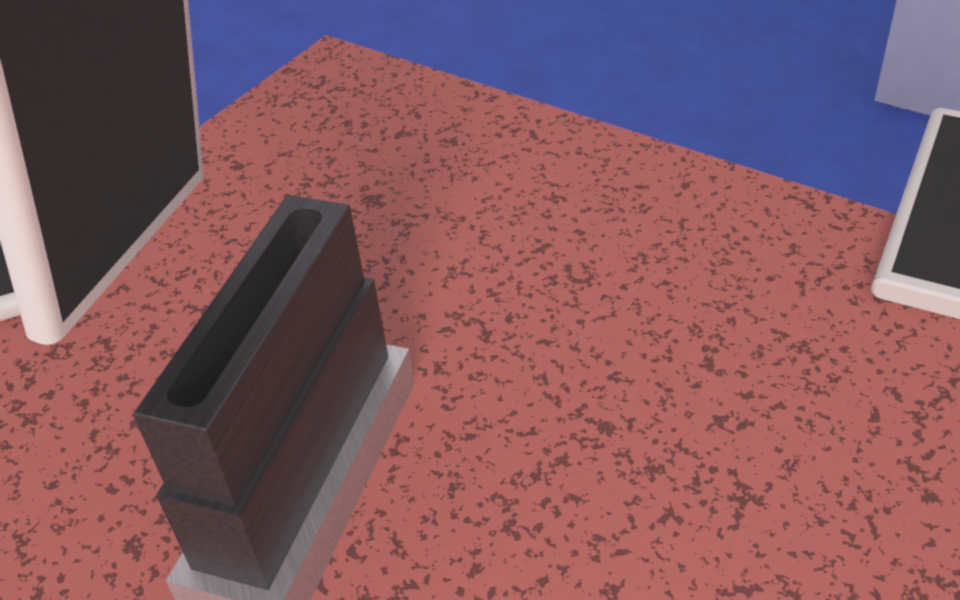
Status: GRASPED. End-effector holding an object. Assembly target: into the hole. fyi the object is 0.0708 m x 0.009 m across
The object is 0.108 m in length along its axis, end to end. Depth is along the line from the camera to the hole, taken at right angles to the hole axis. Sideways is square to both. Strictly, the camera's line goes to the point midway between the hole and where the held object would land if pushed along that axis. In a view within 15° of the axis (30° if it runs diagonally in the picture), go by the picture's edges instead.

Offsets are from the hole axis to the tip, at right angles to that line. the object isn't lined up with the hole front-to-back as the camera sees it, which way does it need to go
forward, toward the camera
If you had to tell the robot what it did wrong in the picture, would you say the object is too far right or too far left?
I'd say it's too far left.
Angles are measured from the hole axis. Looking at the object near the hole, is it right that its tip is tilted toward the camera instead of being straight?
No
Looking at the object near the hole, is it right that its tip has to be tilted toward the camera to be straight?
Yes
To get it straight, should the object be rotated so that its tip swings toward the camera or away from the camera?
Toward the camera
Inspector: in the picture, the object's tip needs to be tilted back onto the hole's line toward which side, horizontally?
Right
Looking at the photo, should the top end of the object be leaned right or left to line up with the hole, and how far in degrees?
Left, 9°
